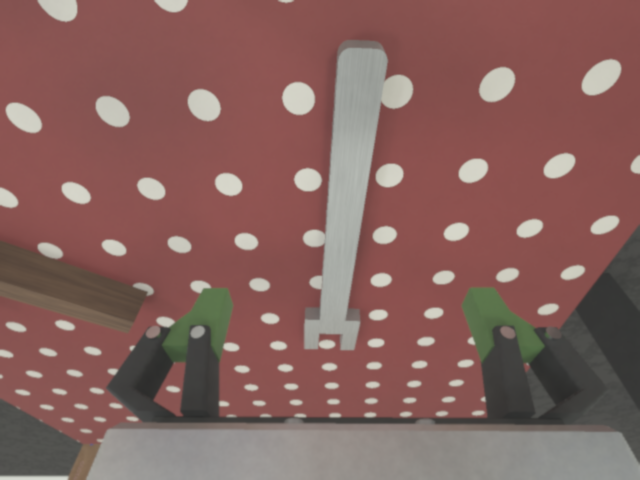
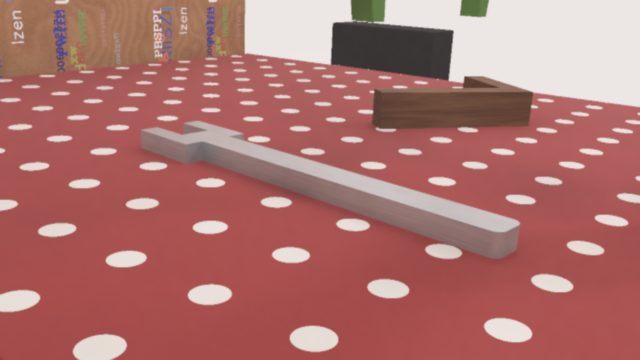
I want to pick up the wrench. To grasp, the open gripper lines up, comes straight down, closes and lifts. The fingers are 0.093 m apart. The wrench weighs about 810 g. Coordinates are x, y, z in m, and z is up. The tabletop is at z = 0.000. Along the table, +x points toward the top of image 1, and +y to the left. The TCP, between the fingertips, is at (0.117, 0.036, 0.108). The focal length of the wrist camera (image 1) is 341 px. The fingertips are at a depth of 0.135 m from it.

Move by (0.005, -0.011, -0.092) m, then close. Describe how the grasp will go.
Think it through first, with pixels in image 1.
Open fingertips: (279, 164) and (439, 163)
Their height above the table: 0.016 m
Way in: clear.
Between the pads: nothing. They close 0.002 m short of it.
Answer: The fingers miss it, and close on air.
